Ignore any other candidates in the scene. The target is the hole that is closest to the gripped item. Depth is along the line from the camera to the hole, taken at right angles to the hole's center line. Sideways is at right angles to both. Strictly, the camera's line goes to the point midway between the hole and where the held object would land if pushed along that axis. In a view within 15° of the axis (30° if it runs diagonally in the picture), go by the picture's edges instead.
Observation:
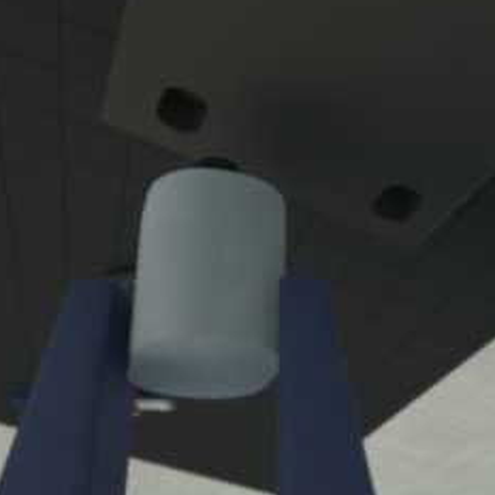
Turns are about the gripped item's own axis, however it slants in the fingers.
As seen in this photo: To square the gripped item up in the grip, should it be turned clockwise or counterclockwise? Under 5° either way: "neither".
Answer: counterclockwise
